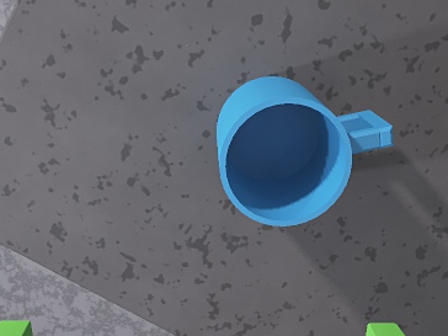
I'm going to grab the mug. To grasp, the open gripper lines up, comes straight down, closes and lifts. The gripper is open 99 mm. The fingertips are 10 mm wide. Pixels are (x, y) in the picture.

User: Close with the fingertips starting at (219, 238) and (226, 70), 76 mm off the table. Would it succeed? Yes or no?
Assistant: No
